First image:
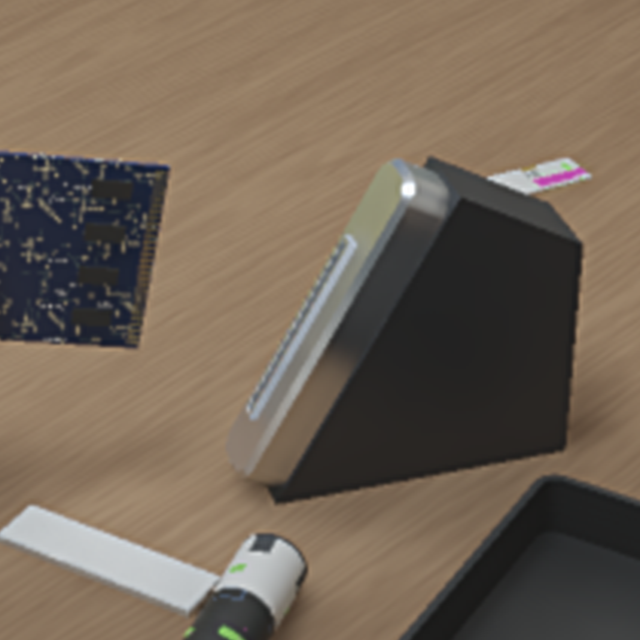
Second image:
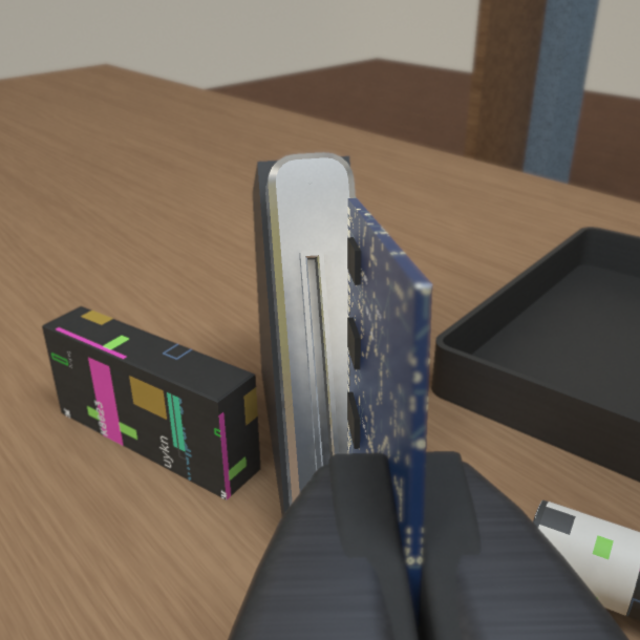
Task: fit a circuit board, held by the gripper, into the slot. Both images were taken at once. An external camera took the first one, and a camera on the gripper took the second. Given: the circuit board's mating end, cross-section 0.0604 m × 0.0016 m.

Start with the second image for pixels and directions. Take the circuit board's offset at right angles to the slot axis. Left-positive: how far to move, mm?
-0.9 mm
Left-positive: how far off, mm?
0.9 mm
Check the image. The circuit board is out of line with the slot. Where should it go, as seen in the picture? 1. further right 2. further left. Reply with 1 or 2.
1
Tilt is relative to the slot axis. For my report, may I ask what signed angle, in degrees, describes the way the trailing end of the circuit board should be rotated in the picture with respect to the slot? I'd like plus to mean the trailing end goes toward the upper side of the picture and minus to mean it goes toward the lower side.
+18°
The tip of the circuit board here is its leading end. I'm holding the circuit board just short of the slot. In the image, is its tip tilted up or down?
Up
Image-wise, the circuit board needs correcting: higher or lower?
Lower
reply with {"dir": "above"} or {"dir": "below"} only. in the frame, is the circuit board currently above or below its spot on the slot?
{"dir": "above"}
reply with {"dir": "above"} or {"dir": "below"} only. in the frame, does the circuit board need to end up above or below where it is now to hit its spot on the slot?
{"dir": "below"}
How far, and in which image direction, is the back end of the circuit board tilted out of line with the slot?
4° to the left
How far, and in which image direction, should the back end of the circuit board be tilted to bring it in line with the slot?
4° to the right
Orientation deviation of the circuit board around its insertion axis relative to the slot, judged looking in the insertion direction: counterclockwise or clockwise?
clockwise
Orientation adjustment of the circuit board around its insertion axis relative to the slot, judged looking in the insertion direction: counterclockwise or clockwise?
counterclockwise
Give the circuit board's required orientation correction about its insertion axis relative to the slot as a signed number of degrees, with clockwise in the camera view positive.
-2°
